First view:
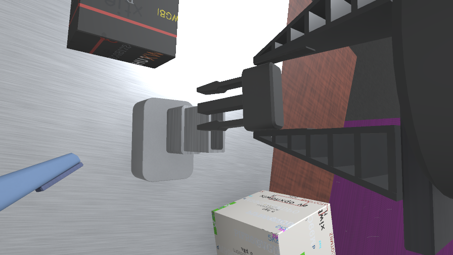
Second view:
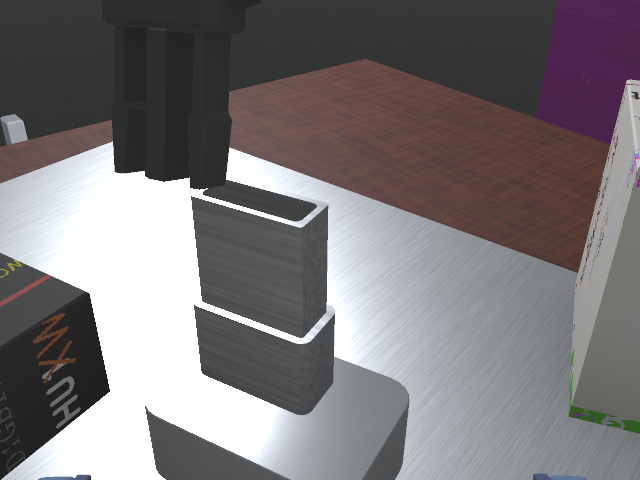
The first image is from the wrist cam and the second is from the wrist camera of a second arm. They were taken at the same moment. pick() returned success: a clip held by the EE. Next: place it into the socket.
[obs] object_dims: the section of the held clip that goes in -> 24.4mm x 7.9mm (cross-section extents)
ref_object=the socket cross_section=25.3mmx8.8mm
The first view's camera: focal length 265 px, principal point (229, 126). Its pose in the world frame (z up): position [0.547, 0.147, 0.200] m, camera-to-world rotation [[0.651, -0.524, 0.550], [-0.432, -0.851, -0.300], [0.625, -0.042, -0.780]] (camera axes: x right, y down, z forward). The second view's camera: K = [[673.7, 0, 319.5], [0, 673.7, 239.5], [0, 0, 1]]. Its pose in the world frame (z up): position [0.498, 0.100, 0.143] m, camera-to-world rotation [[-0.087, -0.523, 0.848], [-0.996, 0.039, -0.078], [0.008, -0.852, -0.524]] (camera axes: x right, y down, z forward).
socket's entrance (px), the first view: (217, 128)
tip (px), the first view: (201, 109)
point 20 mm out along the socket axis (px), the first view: (239, 127)
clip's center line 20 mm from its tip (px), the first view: (233, 103)
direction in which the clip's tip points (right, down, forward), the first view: [-0.82, 0.11, 0.56]
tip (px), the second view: (169, 178)
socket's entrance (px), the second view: (258, 199)
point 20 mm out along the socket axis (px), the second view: (254, 111)
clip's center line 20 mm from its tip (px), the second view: (171, 72)
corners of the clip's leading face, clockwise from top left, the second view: (113, 172), (142, 168), (226, 184), (198, 189)
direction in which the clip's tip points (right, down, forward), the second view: [-0.08, 0.96, 0.26]
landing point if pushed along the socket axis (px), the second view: (174, 224)
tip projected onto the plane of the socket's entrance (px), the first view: (191, 111)
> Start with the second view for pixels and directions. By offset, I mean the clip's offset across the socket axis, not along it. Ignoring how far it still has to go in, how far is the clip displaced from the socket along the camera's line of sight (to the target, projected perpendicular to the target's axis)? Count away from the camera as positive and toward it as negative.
-8.1 mm
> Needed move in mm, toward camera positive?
-8.1 mm
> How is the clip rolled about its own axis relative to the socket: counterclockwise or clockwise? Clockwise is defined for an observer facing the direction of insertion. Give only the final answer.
clockwise
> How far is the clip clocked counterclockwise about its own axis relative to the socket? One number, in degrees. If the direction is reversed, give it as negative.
-3
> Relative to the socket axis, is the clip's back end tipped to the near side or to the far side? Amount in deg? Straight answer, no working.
far side, 16 deg
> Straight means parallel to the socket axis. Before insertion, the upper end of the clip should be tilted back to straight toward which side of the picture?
Left
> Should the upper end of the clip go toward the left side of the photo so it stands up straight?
Yes
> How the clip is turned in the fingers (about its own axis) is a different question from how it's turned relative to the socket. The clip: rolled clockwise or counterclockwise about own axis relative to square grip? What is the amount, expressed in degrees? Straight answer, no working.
clockwise, 3 deg
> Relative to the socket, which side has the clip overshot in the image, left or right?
Left
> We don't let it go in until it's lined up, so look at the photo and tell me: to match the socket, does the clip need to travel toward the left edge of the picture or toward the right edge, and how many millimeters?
Toward the right edge, 17.7 mm
